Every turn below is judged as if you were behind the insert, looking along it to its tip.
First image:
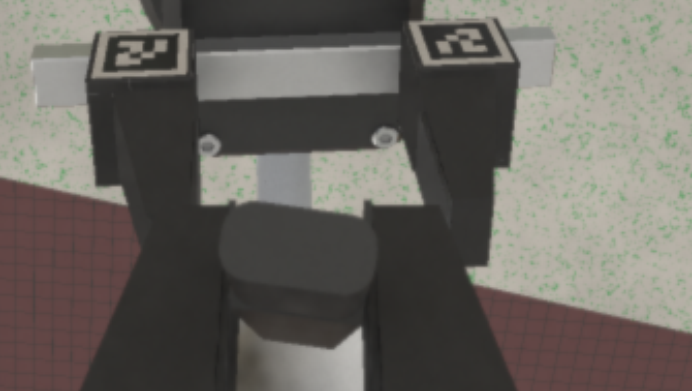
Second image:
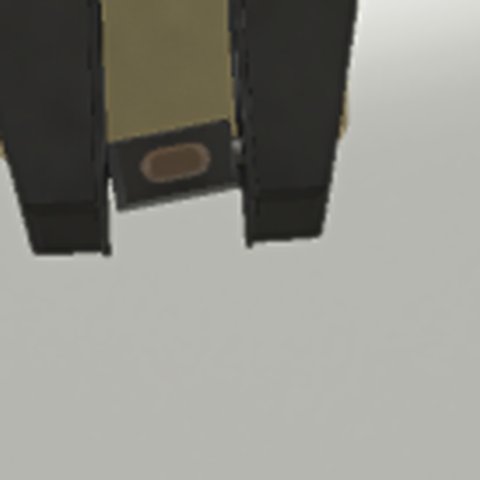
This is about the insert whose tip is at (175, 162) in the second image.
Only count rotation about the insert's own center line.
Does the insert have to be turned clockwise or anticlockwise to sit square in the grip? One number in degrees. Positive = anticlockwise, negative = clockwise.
8
